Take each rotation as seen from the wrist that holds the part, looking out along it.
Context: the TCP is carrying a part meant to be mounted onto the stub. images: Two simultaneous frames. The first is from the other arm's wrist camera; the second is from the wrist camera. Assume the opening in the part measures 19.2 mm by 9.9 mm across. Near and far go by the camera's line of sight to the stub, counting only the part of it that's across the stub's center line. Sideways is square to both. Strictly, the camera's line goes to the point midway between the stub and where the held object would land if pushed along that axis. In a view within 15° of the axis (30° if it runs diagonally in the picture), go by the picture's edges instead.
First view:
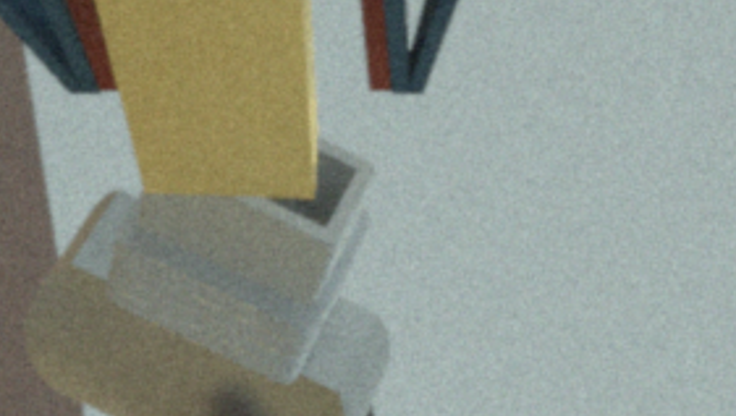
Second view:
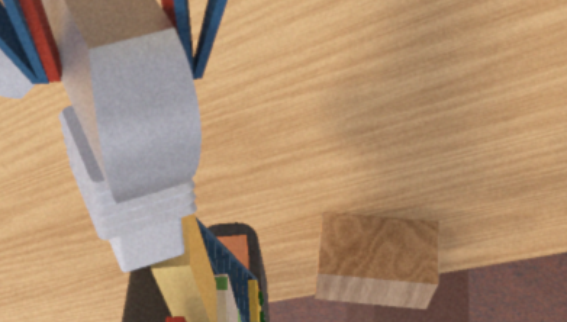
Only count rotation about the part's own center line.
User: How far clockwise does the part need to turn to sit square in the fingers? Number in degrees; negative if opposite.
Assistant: 22
